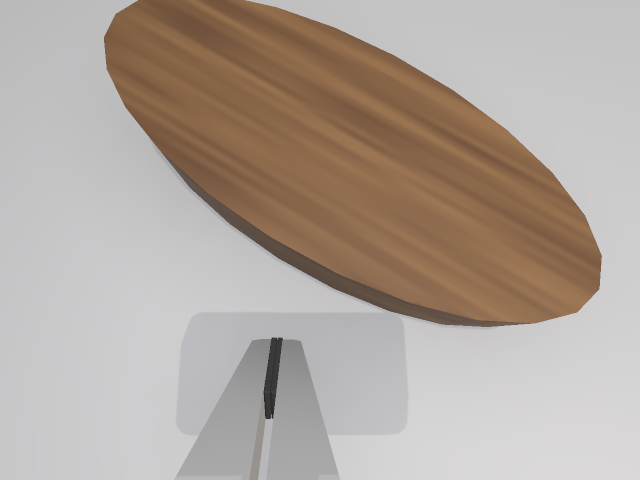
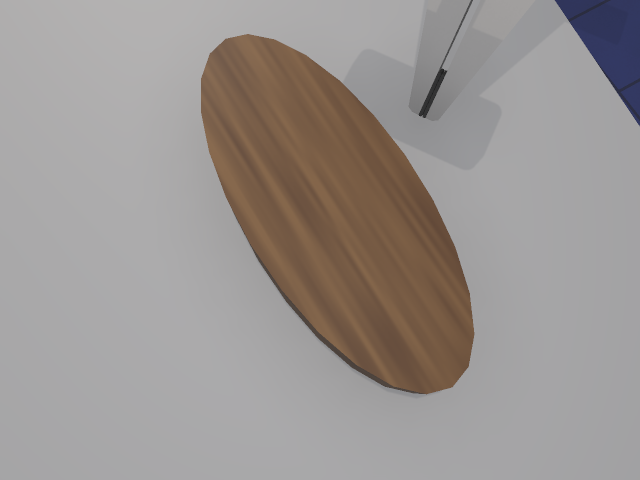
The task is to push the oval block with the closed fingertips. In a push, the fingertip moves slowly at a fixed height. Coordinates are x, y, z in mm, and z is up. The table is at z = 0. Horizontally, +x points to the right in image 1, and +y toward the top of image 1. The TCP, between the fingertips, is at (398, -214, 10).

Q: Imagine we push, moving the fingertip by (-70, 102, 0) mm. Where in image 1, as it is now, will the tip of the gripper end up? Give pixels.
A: (91, 57)

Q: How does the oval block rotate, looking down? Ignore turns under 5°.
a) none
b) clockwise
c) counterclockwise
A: a

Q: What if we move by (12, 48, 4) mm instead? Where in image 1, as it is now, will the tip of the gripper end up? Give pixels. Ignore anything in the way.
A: (318, 195)

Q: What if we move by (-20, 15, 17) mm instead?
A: (196, 291)

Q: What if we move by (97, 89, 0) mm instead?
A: (552, 96)

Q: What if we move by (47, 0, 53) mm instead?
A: (529, 357)

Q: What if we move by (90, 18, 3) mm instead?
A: (573, 289)

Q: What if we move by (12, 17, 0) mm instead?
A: (319, 293)
